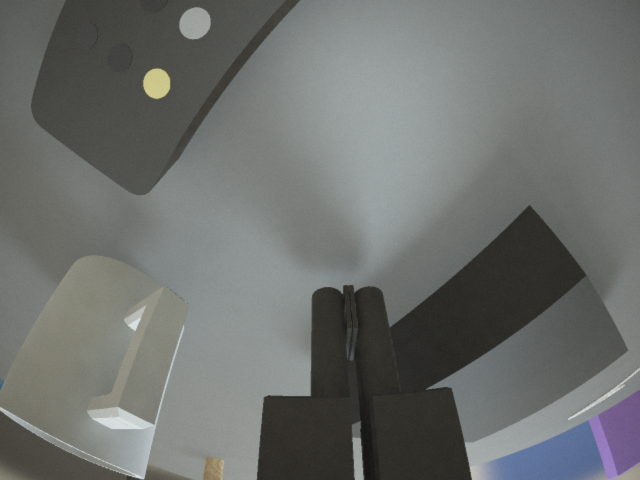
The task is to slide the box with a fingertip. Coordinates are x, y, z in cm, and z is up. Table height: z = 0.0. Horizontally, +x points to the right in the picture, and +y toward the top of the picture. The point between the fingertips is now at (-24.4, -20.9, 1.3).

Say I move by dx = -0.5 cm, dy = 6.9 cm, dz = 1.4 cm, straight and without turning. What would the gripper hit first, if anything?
Nothing
